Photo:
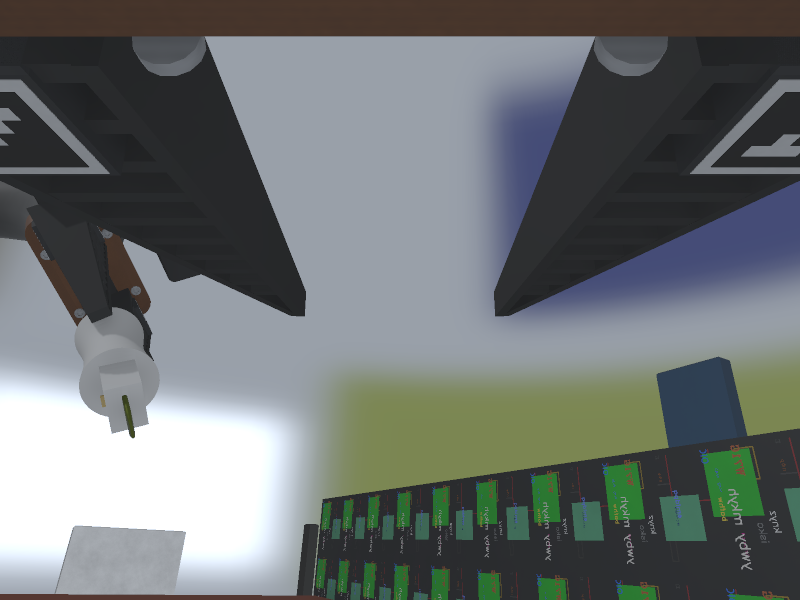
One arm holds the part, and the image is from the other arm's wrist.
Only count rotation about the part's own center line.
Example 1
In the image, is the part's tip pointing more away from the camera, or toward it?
toward

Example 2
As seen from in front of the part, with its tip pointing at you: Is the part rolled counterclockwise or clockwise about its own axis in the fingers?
clockwise
